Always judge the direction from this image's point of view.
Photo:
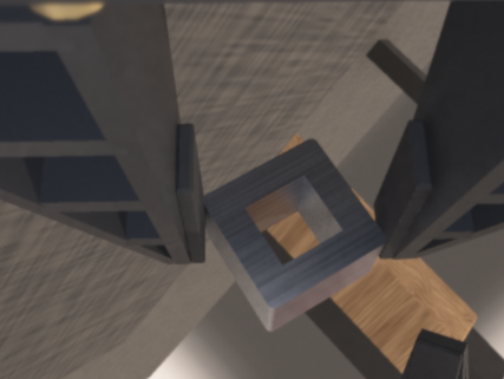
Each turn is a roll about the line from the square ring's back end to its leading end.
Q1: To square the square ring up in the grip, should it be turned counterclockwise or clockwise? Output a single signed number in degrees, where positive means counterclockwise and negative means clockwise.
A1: -30
